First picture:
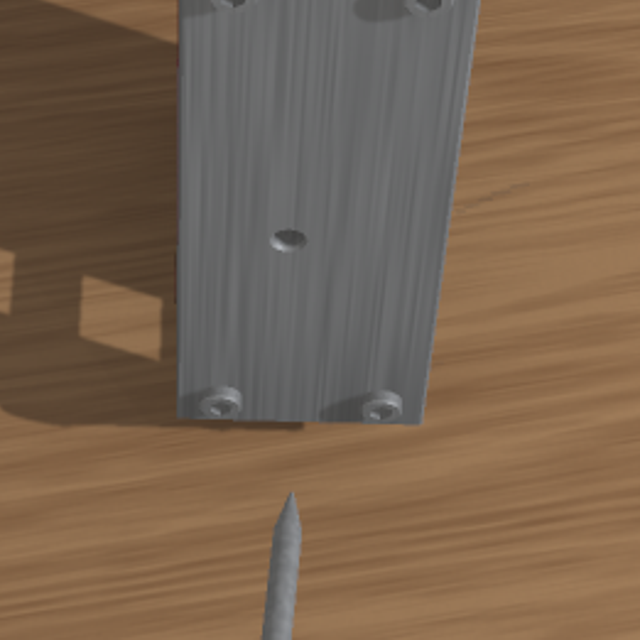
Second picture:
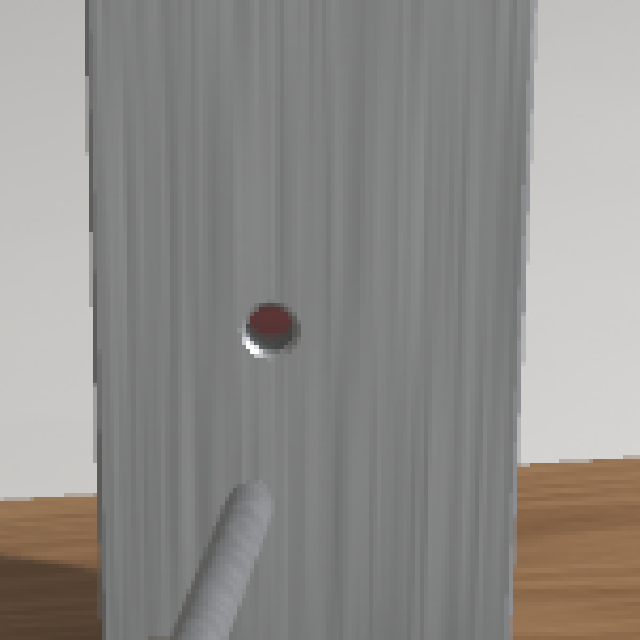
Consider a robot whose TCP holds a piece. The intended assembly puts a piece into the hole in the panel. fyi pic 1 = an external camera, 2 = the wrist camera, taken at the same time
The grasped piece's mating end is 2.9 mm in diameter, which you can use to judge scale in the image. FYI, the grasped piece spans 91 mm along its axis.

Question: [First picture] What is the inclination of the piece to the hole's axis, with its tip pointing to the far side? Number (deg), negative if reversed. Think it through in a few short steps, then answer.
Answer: Tip at (291, 493)
10 mm back along its center line: (282, 581)
If it were straight, that would be at (292, 583)
The difference has a component of 1.6 px to the near side
At about 4.85 px/mm, that's 1.6 / 4.85 = 0.3 mm
Its rear end leans asin(0.3 / 10) = 2° that way, so its tip points to the far side
Final answer: 2
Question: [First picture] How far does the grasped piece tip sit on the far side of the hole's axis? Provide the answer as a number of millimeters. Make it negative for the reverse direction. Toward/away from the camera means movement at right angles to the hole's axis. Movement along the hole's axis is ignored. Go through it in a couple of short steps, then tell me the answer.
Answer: The first picture: tip at (291, 493), hole at (288, 240)
The second picture: tip at (259, 482), hole at (270, 330)
Let g be the gap along the axis, d the offset away from the first picture's camera, and s the offset to the right in the first picture
s ≈ 0.0 mm
In the first picture it looks 25.6 mm out along the axis: 0.82 g + 0.57 d = 25.6
In the second picture it looks 9.2 mm out along the axis: 0.32 g + 0.94 d - 0.1 s = 9.2
Solving: g = 32.0 mm, d = -1.1 mm
Final answer: -1.1
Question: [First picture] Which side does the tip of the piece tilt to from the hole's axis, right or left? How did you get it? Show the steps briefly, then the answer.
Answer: Tip at (291, 493)
10 mm back along its center line: (282, 581)
If it were straight, that would be at (292, 583)
The difference has a component of 10.5 px left
At about 9.97 px/mm, that's 10.5 / 9.97 = 1.1 mm
Its rear end leans asin(1.1 / 10) = 6° that way, so its tip points right
Final answer: Right
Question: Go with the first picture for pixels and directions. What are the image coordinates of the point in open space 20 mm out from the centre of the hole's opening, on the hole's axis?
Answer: (290, 396)
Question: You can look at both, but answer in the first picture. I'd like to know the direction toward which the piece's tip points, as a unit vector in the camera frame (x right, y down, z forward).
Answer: [0.15, -0.67, 0.73]
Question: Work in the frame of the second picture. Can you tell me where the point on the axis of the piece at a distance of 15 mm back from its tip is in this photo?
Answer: (224, 570)
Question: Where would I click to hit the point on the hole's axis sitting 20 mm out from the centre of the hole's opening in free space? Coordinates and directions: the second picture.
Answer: (264, 429)
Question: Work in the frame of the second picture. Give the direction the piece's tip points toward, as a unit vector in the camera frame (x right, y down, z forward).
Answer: [0.13, -0.43, 0.89]
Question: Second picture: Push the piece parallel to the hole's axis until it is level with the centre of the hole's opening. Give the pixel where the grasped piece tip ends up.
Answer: (269, 316)
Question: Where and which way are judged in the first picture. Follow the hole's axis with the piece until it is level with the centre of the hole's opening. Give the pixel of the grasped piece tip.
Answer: (288, 235)
